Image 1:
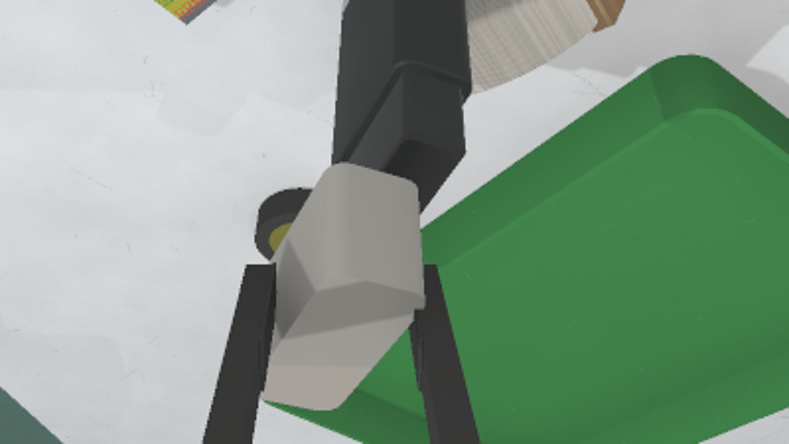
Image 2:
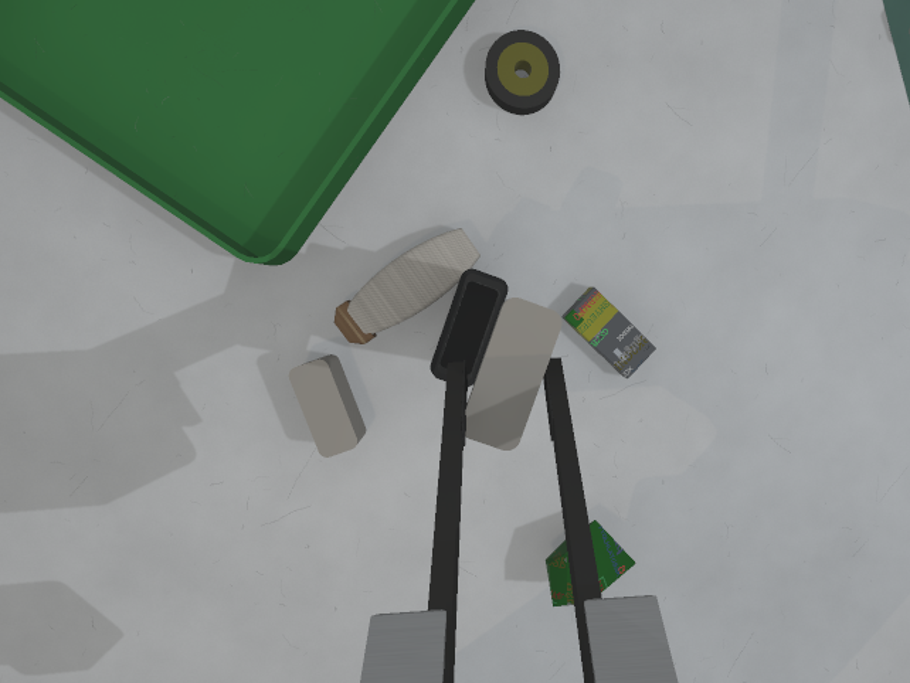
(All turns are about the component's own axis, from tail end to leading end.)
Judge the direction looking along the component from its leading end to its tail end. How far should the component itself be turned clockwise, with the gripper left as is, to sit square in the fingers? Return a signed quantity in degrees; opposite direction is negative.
22
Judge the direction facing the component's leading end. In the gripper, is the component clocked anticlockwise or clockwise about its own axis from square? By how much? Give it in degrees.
anticlockwise, 22°
